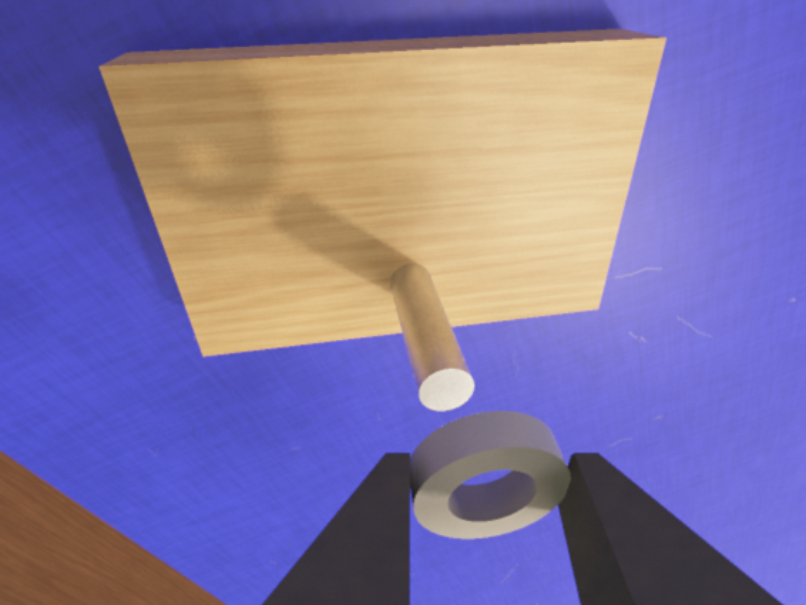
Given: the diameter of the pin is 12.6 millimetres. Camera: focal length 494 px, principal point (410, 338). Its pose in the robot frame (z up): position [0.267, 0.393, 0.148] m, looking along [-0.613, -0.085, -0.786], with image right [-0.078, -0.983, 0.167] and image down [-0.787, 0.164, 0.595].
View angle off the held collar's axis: 56 degrees
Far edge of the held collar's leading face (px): (494, 497)
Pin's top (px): (446, 390)
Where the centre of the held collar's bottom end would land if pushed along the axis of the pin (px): (450, 373)
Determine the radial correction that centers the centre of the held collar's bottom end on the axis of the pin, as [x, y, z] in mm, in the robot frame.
[-4.7, 1.1, 0.0]
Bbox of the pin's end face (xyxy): [419, 368, 473, 410]
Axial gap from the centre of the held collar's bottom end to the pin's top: 24 mm
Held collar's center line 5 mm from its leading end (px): (488, 483)
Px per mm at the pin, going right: 4.5
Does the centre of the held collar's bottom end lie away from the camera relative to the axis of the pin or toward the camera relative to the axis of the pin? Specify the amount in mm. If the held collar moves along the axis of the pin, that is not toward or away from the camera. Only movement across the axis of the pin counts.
Toward, 4 mm
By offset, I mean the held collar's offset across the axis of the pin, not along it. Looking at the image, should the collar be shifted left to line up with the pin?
Yes
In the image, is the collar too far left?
No
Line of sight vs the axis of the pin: 45 degrees
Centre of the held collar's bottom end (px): (481, 459)
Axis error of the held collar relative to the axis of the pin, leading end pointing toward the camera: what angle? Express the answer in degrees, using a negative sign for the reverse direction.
2
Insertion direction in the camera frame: [-0.17, -0.60, 0.79]
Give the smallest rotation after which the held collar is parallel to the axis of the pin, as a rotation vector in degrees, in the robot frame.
[2, 3, 0]
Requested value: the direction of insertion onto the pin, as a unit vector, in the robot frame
[0.00, 0.00, -1.00]
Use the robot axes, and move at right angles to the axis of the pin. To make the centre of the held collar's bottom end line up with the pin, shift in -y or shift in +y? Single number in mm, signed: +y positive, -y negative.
1
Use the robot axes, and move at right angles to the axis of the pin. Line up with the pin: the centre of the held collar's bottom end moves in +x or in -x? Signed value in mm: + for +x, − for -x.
-5
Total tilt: 4 degrees
